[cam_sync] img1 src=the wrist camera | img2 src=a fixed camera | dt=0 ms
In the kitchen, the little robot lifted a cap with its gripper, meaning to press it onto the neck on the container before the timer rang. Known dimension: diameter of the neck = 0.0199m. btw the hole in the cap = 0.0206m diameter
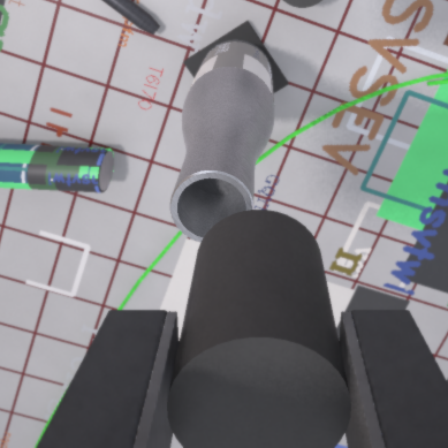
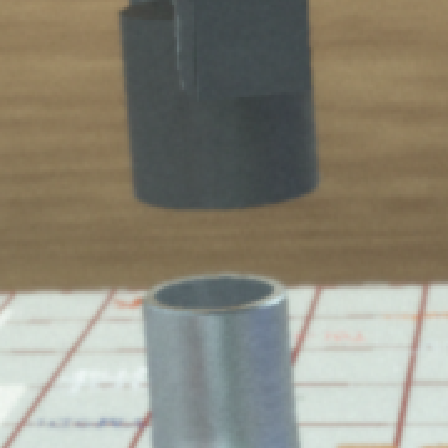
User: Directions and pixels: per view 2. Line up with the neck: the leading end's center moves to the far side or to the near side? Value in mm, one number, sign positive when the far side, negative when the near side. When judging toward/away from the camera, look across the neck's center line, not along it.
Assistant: 10.9

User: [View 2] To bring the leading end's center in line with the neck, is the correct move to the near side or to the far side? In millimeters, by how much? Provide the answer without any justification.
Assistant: Far side, 10.9 mm
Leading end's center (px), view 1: (259, 263)
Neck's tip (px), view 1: (211, 209)
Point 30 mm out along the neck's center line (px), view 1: (189, 334)
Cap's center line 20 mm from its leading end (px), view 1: (259, 375)
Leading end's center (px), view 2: (226, 189)
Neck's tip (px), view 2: (213, 292)
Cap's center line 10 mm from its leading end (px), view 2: (220, 114)
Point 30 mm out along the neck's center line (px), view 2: (197, 75)
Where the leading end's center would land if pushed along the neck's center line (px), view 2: (235, 312)
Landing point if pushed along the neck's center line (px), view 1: (259, 207)
